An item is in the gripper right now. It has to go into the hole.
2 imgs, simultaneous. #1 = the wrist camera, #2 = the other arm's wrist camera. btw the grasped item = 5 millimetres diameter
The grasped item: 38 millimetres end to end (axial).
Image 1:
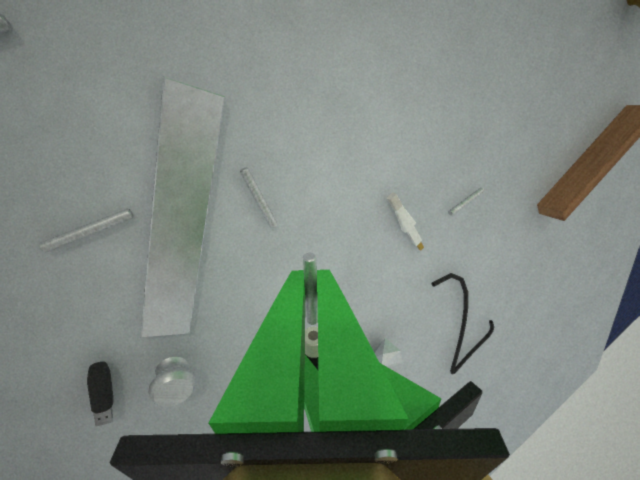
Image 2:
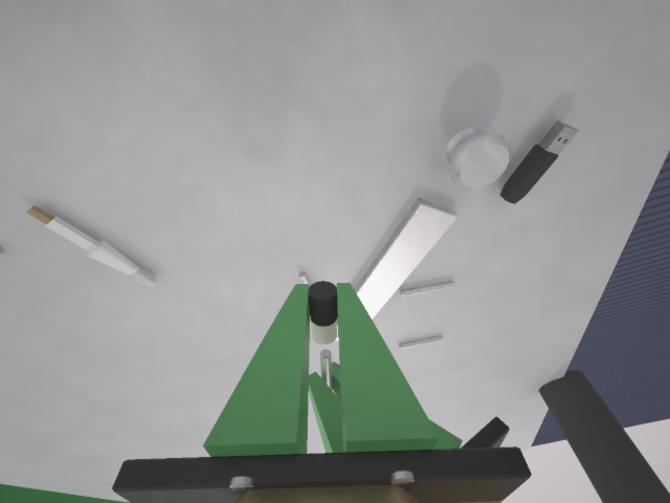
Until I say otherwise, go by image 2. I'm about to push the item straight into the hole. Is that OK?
Yes. It's lined up and straight, so guide it straight in.
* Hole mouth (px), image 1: [313, 335]
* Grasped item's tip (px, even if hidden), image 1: [312, 320]
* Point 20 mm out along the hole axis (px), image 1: [311, 308]
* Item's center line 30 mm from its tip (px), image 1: [310, 272]
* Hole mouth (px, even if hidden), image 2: [324, 334]
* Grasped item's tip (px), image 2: [325, 352]
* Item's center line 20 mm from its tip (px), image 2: [326, 381]
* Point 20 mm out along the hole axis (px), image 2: [326, 366]
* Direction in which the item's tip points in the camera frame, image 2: [-0.02, -0.83, -0.55]
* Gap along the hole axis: 11.2 mm
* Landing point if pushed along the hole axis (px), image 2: [324, 334]
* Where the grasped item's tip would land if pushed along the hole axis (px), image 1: [313, 335]
